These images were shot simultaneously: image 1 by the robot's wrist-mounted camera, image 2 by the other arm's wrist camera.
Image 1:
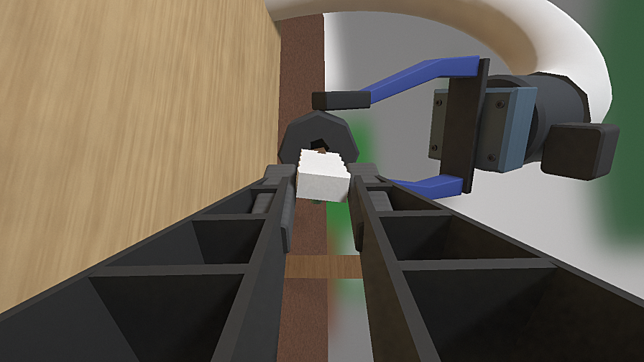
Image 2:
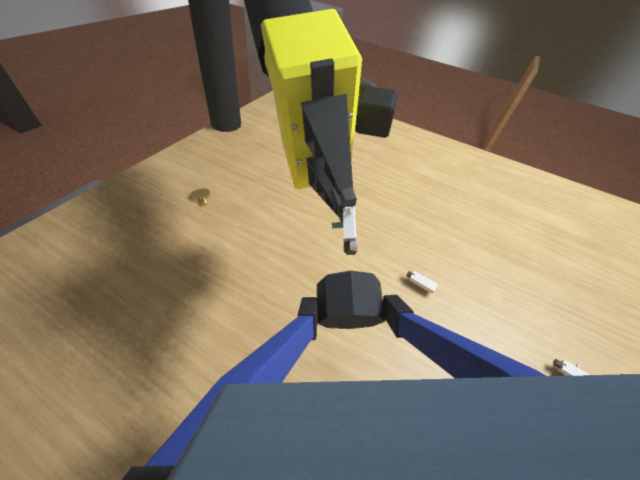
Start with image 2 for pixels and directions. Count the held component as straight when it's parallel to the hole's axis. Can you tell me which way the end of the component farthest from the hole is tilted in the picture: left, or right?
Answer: Right
